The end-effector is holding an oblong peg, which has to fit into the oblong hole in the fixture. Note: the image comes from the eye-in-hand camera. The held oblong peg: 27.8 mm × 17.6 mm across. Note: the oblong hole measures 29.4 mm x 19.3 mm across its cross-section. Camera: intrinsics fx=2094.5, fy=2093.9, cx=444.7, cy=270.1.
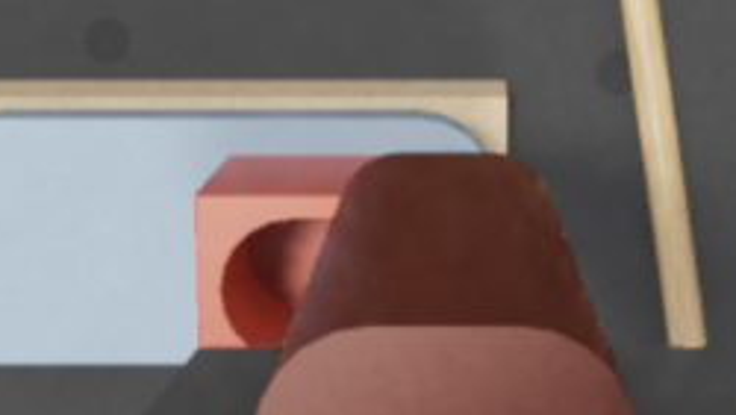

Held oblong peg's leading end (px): (445, 219)
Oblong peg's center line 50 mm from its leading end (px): (445, 286)
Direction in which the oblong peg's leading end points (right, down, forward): [0.00, -0.16, 0.99]

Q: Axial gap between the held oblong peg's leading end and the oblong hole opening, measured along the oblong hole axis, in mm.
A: Can't tell exactly from nearly end-on: about 0 to 22 mm. A look from the side would settle it.
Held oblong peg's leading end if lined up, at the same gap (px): (328, 299)
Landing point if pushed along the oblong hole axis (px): (445, 212)

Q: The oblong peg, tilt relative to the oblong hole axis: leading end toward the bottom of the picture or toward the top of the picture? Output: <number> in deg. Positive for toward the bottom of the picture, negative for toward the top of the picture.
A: 0

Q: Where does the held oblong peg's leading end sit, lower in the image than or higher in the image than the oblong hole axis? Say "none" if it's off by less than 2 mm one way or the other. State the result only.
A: Higher

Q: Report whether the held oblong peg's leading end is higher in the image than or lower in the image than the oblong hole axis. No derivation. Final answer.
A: Higher

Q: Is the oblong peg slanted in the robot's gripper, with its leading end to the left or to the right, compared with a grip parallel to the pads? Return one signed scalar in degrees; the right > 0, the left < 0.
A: 0
